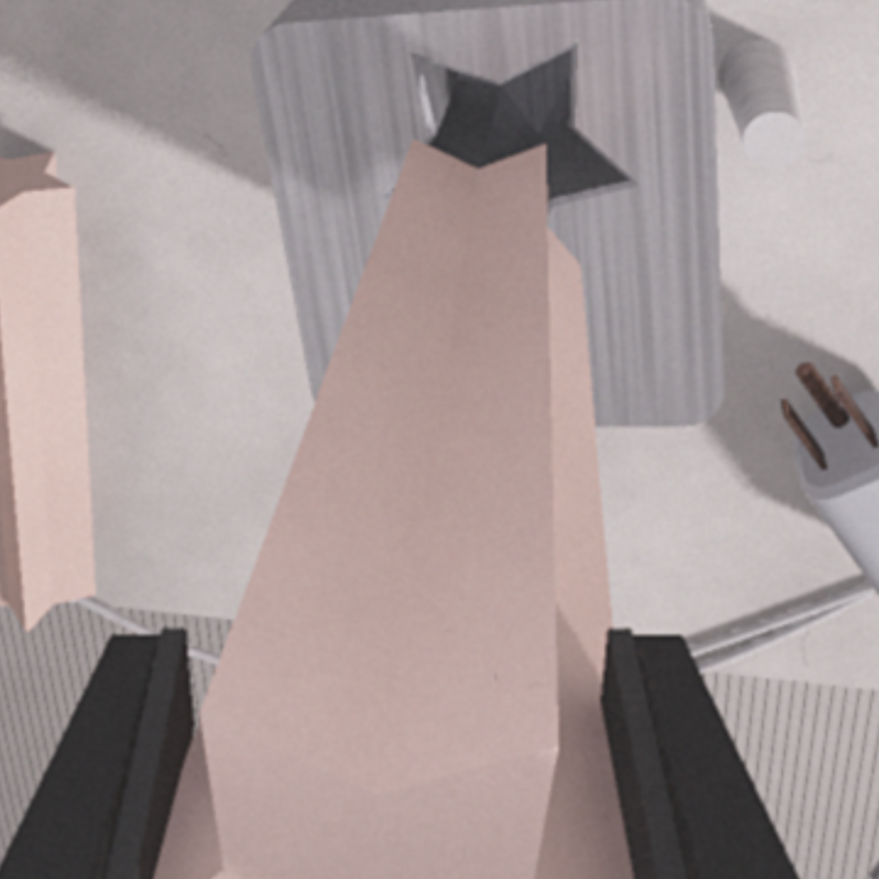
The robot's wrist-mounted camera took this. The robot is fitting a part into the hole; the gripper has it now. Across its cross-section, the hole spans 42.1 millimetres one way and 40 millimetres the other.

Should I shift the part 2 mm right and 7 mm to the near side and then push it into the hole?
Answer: Not yet. Tilt the part's tail end 2 degrees left and 9 degrees to the far side, pivoting on its tip. Twist it 7 degrees counterclockwise, as seen from its tail end. Then make that move, and slide it straight in.
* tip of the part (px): (476, 227)
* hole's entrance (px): (503, 152)
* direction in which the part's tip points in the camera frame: [0.11, -0.27, 0.96]
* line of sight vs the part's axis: 20 degrees
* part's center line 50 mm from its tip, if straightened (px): (431, 407)
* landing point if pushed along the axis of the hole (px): (486, 187)
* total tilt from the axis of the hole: 9 degrees
